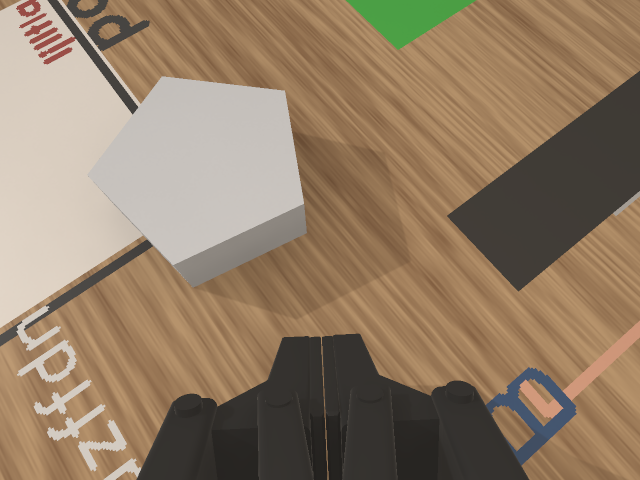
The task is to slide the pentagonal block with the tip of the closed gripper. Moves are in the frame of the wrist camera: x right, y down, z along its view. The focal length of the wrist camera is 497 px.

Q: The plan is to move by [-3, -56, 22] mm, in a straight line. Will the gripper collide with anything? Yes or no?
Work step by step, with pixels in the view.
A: Path of the gripper's tip: [323, 374] to [311, 146]
Height above the table: 12 mm to 12 mm
After 30 mm, a finger hits the pentagonal block at [280, 214].
Answer: Yes
